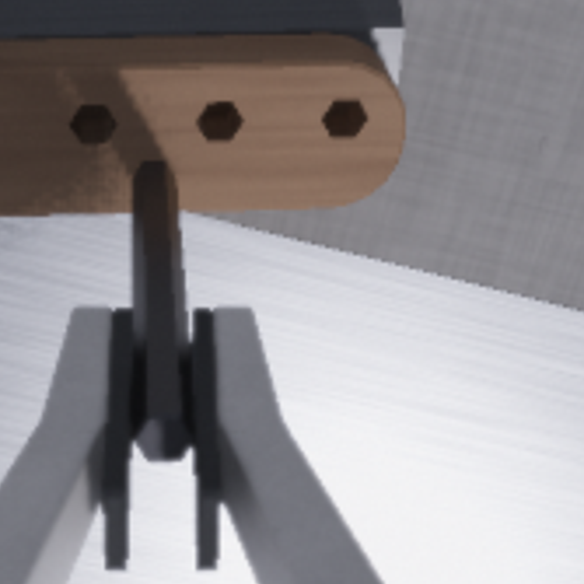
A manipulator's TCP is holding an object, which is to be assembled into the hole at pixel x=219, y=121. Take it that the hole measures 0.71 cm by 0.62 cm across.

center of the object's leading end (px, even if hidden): (153, 179)
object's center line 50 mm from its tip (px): (160, 340)
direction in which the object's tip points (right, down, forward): [-0.03, -0.49, 0.87]
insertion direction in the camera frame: [-0.06, -0.58, 0.81]
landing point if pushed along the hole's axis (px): (153, 177)
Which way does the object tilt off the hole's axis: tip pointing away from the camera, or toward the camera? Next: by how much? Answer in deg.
away, 6.3°
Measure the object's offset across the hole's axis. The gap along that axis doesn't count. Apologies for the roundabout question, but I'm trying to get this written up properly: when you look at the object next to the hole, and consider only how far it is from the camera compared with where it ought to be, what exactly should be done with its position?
Move it closer to the camera
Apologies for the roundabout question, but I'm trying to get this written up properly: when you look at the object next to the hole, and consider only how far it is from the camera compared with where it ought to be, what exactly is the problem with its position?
It's too far from the camera
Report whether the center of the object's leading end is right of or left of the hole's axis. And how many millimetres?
left, 10.9 mm
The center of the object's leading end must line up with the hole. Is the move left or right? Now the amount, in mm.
right, 10.9 mm
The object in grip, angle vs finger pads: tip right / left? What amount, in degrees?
left, 1.4°
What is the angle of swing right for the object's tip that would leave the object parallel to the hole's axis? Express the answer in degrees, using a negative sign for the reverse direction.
-1.1
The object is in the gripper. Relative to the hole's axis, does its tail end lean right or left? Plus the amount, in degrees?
left, 1.1°
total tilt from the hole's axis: 6.4°
